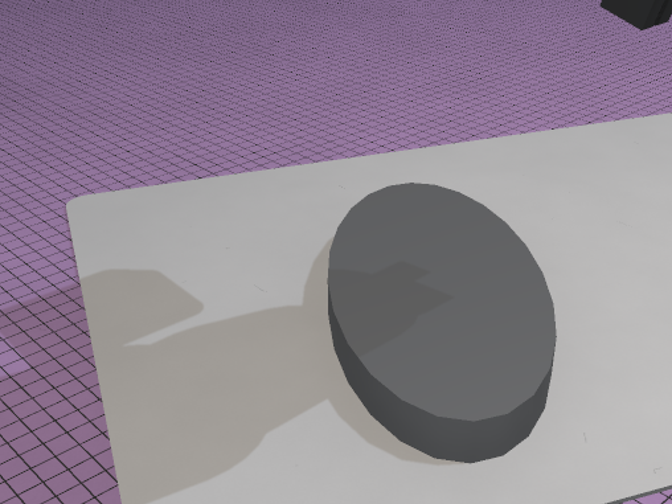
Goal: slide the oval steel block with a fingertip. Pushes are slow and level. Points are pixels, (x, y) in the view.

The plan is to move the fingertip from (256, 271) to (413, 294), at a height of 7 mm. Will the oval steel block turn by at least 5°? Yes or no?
No
